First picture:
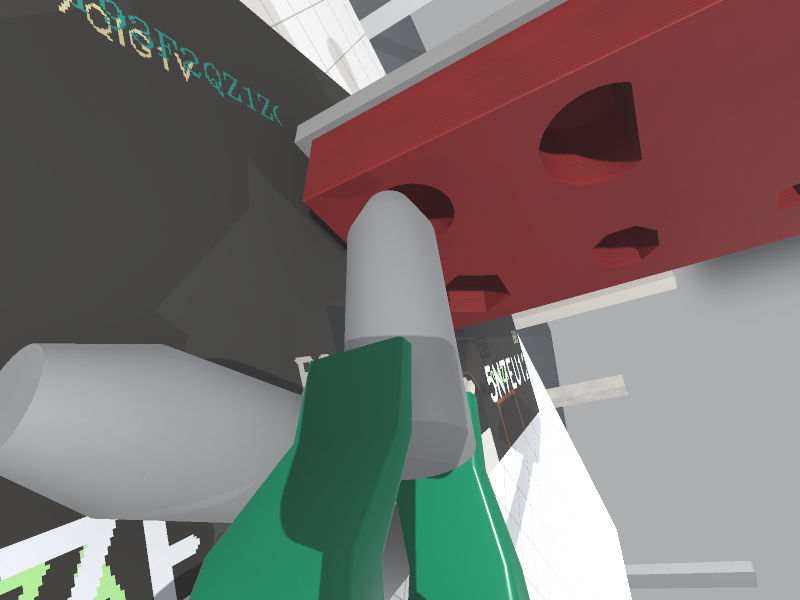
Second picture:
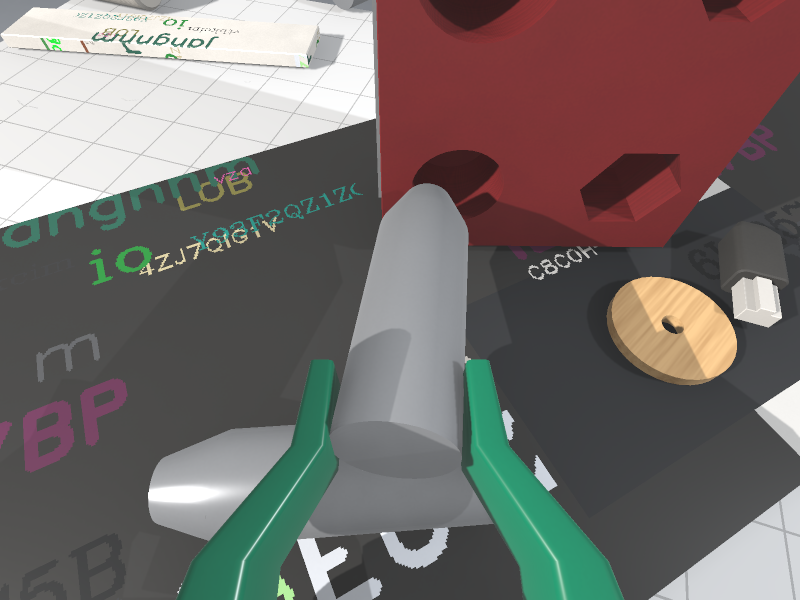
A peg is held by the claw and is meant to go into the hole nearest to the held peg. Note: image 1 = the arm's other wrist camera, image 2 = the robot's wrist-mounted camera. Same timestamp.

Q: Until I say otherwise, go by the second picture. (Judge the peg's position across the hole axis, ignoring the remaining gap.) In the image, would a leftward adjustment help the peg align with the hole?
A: No

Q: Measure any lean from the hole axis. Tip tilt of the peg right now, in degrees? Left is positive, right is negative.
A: -6°

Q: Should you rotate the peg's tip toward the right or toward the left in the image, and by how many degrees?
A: Toward the left, 6°

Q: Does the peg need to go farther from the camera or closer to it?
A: Closer to the camera, by 2.2 mm.

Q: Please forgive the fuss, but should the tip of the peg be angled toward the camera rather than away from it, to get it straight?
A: Yes
